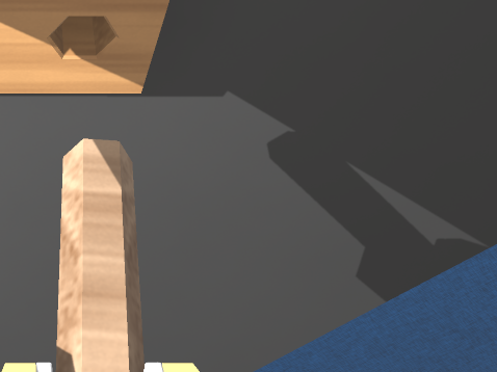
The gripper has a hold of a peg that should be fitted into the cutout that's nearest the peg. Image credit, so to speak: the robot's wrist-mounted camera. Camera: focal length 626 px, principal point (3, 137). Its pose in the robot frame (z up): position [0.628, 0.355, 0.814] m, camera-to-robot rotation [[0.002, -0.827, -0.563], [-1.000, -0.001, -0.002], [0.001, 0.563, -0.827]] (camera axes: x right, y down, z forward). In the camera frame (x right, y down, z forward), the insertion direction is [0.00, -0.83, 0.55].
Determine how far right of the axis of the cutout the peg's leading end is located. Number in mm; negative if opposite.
1

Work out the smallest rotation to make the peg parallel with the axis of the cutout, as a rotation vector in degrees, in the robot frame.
[5, -8, 2]

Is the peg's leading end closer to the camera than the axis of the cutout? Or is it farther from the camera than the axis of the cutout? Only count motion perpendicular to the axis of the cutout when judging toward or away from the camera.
Farther

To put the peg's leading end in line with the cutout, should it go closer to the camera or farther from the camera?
Closer

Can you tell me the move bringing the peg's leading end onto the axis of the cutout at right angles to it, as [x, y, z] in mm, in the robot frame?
[0.6, 0.8, 0.3]

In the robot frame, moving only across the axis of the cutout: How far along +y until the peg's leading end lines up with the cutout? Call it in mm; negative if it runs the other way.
1

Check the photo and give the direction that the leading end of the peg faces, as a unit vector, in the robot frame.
[0.25, -0.09, -0.96]

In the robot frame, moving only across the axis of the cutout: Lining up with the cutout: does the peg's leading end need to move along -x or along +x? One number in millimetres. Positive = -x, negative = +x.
-1

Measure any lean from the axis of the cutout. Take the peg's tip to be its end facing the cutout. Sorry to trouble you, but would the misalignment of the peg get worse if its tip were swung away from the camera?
Yes

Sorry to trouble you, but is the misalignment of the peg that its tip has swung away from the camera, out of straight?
Yes

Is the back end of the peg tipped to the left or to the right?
left

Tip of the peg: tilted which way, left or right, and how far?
4° to the right

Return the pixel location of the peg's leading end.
(97, 155)

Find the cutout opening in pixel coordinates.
(83, 38)

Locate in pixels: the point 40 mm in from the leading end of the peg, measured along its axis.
(99, 343)

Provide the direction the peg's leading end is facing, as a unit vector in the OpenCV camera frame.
[0.09, -0.75, 0.66]

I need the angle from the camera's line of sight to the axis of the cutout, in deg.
48 degrees

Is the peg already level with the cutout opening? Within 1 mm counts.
No

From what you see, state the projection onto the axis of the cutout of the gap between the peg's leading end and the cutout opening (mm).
32 mm

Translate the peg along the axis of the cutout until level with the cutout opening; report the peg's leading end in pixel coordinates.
(86, 40)
